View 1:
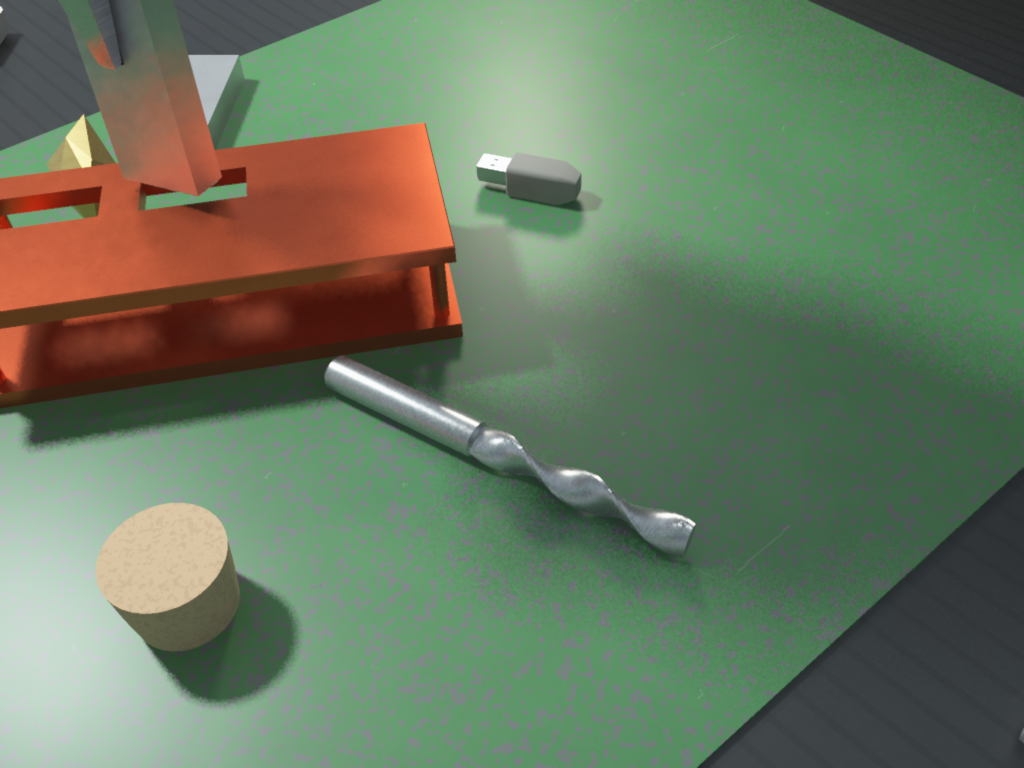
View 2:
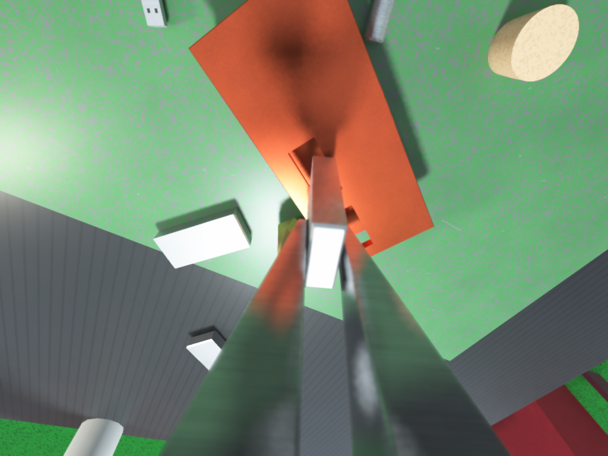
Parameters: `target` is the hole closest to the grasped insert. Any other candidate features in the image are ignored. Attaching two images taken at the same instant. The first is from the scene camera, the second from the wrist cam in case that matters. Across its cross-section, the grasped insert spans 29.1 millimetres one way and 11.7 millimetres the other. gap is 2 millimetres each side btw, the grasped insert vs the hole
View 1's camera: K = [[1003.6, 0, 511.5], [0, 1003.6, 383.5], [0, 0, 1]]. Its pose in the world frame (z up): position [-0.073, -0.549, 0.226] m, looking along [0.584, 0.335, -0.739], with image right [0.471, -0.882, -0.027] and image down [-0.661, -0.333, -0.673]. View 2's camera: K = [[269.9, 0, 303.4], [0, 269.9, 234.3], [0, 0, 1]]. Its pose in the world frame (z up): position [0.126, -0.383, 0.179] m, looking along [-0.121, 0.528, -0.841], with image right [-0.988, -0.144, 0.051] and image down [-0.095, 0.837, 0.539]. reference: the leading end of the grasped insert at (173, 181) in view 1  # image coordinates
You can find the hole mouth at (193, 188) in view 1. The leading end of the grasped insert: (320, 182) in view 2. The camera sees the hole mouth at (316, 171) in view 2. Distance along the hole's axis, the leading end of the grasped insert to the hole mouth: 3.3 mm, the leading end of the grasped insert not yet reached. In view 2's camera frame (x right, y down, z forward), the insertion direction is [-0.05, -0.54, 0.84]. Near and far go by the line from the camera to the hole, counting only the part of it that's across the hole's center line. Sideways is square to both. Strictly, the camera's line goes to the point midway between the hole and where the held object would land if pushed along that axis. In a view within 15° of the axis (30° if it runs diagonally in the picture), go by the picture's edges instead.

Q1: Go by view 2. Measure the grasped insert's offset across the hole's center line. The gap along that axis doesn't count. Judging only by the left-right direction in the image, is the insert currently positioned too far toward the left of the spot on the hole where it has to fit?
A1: No
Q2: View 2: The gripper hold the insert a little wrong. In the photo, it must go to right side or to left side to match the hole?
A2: Left side
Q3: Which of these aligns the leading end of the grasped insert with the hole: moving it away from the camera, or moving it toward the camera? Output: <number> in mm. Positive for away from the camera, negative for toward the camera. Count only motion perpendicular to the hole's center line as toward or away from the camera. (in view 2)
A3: -5.1
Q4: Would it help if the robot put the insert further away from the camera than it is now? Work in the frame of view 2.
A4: No
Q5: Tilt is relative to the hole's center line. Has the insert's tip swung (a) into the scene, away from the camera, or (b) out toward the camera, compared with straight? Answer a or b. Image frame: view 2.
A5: b
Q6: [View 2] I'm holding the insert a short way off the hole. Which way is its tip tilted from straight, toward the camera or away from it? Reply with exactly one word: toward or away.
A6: toward
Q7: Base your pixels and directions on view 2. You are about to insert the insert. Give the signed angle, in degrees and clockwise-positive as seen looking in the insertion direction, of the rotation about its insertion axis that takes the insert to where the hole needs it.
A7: -35.8°
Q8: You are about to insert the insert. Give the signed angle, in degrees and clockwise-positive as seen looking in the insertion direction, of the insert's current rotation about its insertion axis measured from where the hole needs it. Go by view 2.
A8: +35.8°
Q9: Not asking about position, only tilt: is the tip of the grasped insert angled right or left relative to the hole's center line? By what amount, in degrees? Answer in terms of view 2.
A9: Right, 5.5 deg
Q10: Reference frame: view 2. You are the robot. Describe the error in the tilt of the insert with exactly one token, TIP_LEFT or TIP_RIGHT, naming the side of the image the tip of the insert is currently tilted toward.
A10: TIP_RIGHT
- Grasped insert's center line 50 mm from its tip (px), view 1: (124, 23)
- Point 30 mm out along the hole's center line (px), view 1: (166, 104)
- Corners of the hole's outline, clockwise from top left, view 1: (140, 180), (246, 166), (246, 196), (137, 210)
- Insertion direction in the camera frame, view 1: [0.03, 0.67, 0.74]
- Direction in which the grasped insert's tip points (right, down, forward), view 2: [0.03, -0.58, 0.81]
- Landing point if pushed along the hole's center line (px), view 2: (320, 179)
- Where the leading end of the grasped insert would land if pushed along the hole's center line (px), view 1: (176, 189)
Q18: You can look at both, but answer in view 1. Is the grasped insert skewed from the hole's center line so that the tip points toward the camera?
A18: Yes
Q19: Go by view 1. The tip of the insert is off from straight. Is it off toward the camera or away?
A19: toward
